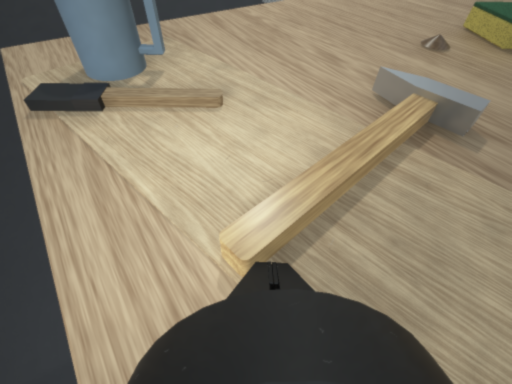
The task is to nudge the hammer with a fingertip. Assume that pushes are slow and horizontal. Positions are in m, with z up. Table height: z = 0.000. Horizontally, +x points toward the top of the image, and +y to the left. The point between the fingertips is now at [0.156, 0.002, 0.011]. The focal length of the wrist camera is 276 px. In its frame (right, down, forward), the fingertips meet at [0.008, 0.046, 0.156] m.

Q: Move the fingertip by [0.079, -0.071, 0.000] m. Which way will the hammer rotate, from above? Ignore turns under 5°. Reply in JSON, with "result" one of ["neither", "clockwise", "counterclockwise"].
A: {"result": "neither"}
